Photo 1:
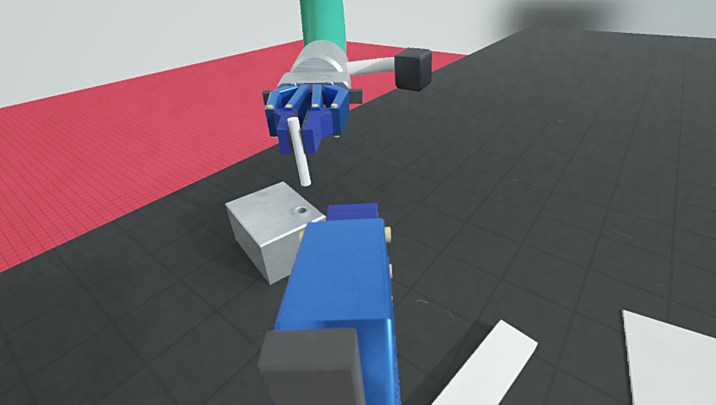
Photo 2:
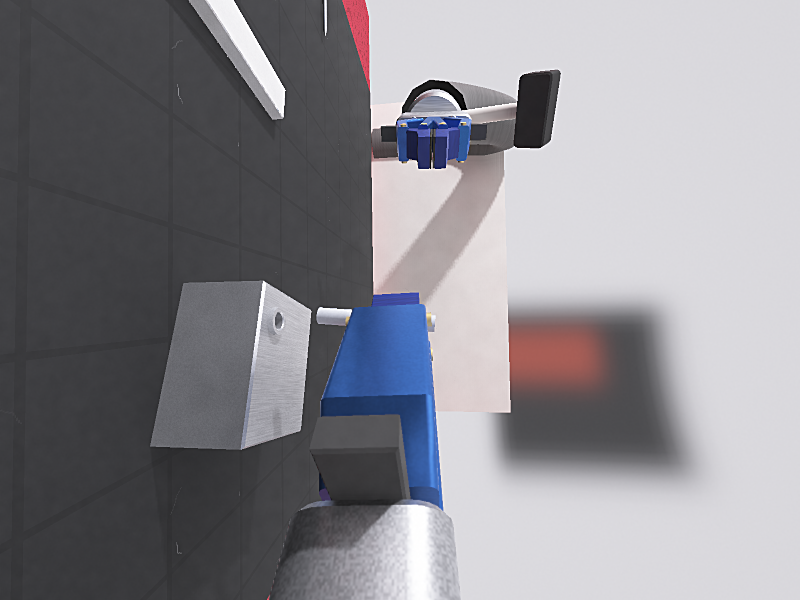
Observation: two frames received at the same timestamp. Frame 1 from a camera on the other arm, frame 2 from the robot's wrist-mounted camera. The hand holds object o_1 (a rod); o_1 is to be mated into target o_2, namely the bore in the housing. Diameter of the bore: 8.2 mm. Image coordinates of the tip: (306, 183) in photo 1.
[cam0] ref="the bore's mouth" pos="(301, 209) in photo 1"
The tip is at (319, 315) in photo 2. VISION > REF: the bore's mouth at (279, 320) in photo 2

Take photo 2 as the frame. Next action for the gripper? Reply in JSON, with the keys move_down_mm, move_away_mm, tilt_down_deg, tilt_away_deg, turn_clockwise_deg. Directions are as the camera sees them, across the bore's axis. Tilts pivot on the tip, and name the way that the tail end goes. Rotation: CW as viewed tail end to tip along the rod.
{"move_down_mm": 2.2, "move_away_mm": 6.7, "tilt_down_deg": -5, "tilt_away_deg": -1, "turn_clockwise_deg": 0}
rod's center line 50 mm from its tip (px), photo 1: (293, 122)
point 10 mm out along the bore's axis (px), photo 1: (299, 199)
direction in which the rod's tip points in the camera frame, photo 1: [0.10, 0.84, 0.53]
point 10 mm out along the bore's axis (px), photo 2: (299, 320)
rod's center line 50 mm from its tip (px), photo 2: (428, 323)
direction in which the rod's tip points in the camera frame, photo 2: [-0.99, -0.06, 0.11]
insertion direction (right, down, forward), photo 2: [-0.99, 0.02, 0.11]
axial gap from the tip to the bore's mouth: 22.6 mm
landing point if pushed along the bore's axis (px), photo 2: (272, 316)
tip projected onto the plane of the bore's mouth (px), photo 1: (309, 206)
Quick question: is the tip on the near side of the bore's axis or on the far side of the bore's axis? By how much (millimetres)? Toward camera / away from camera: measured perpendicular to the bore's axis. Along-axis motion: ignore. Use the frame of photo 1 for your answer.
far side, 2.4 mm
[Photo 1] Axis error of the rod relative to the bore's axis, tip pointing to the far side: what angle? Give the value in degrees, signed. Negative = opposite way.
-3
